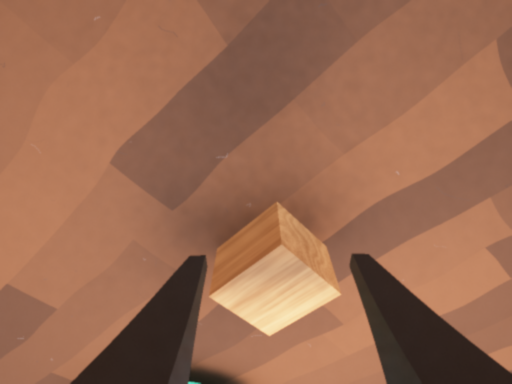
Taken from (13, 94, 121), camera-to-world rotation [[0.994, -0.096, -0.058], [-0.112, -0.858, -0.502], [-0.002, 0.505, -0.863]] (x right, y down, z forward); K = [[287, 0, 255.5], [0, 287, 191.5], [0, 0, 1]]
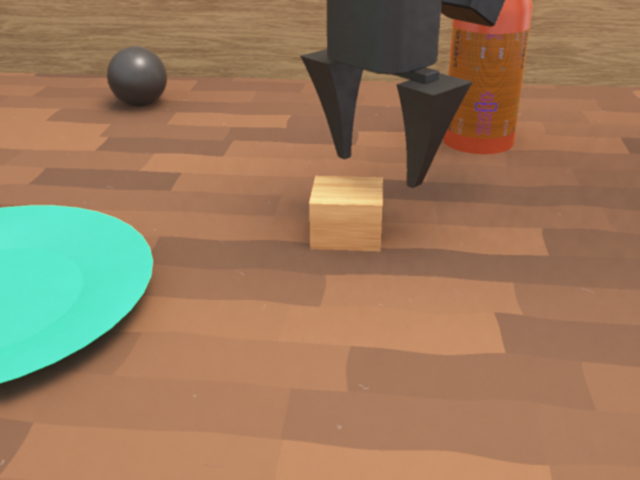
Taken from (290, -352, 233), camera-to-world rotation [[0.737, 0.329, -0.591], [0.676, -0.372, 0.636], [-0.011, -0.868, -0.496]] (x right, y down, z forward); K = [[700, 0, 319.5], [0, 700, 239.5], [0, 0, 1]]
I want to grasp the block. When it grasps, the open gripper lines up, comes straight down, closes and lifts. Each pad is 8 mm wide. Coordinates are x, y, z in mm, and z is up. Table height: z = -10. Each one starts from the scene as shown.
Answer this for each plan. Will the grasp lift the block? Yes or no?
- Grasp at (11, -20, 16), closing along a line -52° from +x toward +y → Yes
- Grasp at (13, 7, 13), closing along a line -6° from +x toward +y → No
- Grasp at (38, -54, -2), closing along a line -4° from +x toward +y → No
